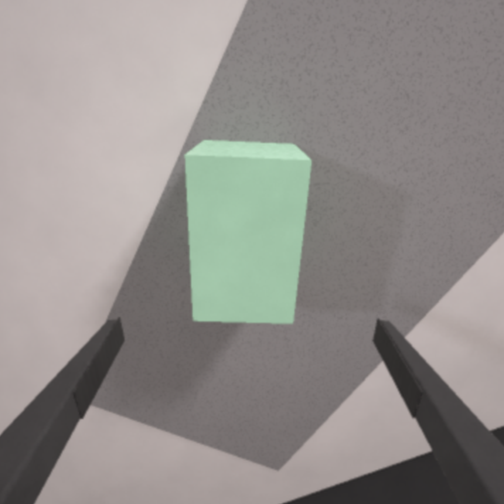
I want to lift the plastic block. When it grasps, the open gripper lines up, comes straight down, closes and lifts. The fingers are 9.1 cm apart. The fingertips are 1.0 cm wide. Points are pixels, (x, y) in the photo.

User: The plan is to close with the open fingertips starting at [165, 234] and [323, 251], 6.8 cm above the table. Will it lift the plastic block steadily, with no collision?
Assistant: Yes.
